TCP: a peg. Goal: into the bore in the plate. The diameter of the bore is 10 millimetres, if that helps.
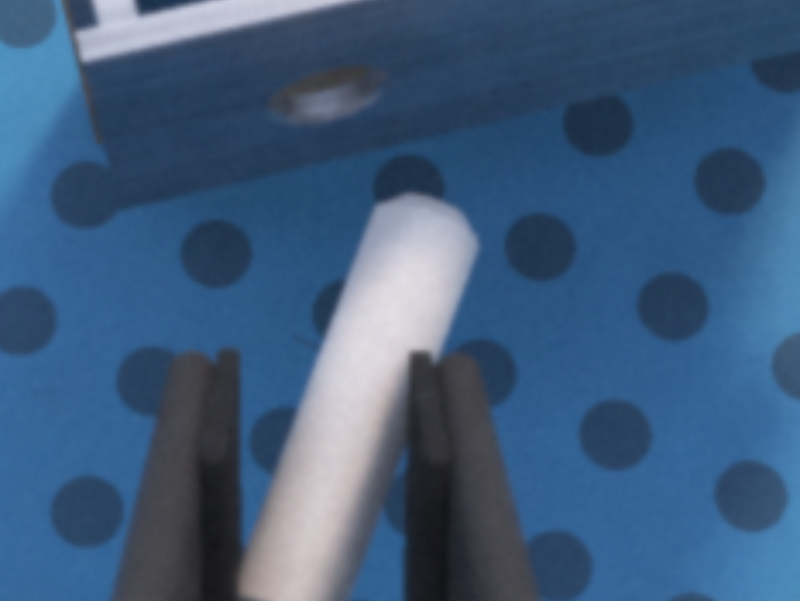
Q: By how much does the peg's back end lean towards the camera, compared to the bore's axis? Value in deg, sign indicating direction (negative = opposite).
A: 5
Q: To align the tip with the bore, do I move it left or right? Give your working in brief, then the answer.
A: Tip at x=432, y=211, bore at x=329, y=95
Gap along the axis ≈ 11.3 mm
Pushed straight in, it lands at x=399, y=90
Its miss has a component of 69.0 px right
Scale that way ≈ 11.72 px/mm
Offset = 69.0 / 11.72 = 5.9 mm
So: Left
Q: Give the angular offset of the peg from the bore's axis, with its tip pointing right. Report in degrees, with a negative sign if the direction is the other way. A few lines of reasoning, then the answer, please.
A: Tip at x=432, y=211
30 mm back along its center line: x=311, y=536
If it were straight, that would be at x=526, y=547
The difference has a component of 203.4 px left
At about 12.13 px/mm, that's 203.4 / 12.13 = 16.8 mm
Its back end leans asin(16.8 / 30) = 34° that way, so its tip points right
So: 34
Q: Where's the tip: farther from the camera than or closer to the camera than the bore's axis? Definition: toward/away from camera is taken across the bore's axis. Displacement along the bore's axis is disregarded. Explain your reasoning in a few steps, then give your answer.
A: Tip at x=432, y=211, bore at x=329, y=95
Gap along the axis ≈ 11.3 mm
Pushed straight in, it lands at x=399, y=90
Its miss has a component of 14.1 px farther from the camera
Scale that way ≈ 4.27 px/mm
Offset = 14.1 / 4.27 = 3.3 mm
So: Farther
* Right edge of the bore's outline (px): x=385, y=79
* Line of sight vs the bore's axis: 69 deg
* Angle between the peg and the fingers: 61 deg
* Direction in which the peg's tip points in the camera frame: [0.34, -0.92, 0.19]
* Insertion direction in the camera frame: [-0.25, -0.95, 0.19]
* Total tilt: 34 deg
